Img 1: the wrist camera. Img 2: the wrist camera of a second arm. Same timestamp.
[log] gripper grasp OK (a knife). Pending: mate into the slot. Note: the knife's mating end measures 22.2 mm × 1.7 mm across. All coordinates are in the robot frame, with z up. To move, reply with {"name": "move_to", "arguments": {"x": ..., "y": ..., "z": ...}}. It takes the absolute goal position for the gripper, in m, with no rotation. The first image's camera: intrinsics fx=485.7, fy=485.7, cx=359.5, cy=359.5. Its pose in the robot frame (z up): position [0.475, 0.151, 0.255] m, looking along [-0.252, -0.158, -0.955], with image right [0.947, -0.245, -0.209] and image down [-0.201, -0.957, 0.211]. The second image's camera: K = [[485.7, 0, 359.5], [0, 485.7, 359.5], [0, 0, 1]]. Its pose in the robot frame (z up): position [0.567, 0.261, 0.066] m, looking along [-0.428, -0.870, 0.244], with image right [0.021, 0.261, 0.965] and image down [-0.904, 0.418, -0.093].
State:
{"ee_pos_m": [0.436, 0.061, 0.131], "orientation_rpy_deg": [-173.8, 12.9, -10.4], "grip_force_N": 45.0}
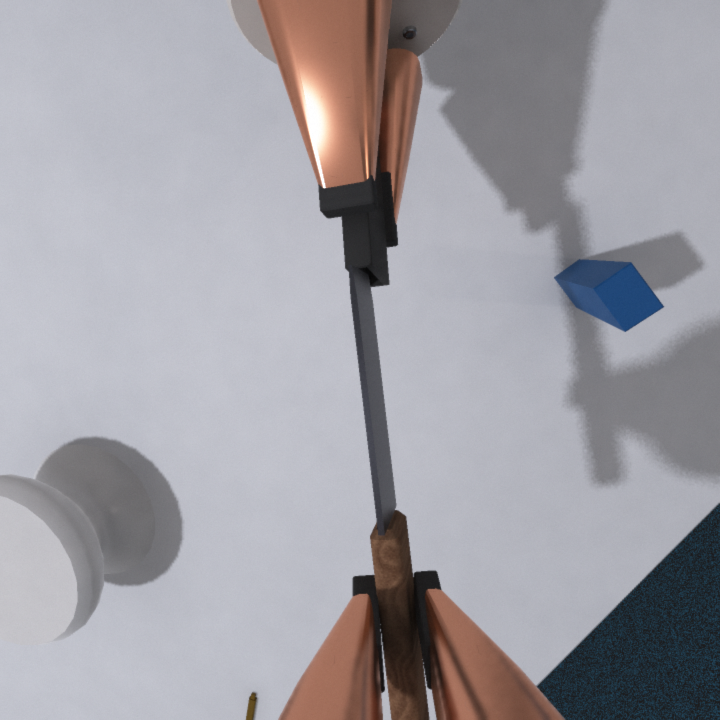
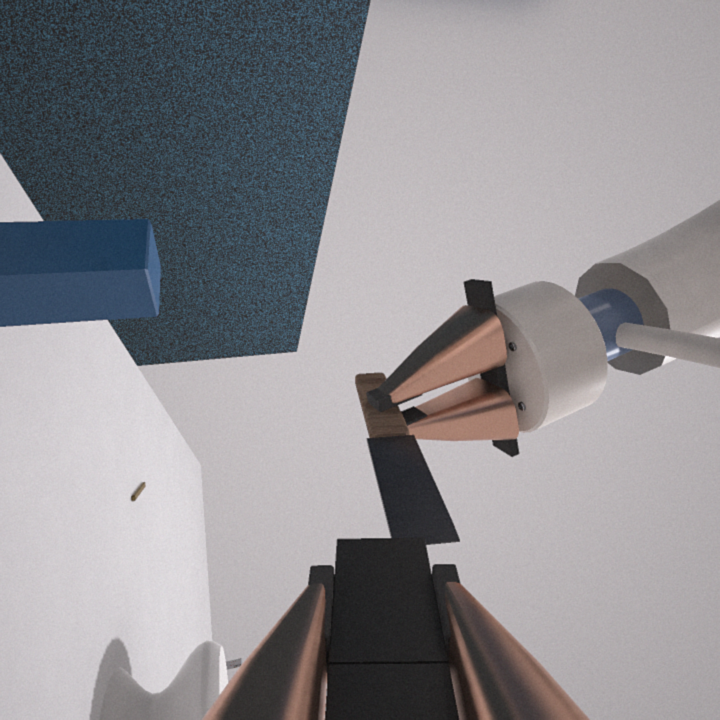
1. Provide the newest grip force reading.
45.0 N
